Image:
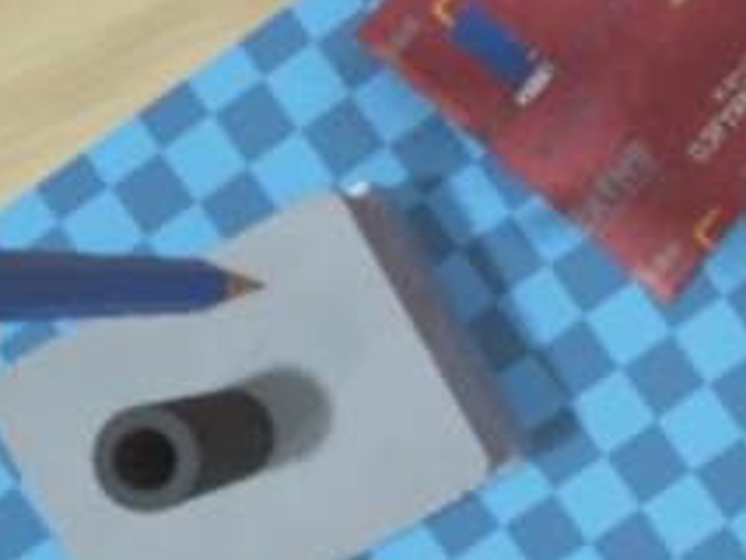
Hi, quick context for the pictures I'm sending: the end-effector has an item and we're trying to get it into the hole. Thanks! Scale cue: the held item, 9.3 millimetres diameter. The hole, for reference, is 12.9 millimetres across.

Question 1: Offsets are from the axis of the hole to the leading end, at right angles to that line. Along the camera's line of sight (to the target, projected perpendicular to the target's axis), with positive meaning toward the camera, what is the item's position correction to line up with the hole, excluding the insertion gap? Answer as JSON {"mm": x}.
{"mm": -30.4}
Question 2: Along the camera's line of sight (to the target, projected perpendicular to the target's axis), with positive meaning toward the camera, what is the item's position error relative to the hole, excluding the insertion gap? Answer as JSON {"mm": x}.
{"mm": 30.4}
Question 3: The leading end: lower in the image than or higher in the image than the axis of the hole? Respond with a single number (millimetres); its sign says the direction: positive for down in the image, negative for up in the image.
-29.6
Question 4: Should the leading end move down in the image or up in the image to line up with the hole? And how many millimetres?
29.6 mm down
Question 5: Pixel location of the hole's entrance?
(145, 459)
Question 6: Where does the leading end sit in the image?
(262, 285)
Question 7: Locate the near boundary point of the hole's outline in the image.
(177, 454)
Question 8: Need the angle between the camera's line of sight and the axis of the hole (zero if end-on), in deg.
32
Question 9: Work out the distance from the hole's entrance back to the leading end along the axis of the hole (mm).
4.3
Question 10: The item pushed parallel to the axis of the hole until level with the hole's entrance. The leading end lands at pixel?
(273, 285)
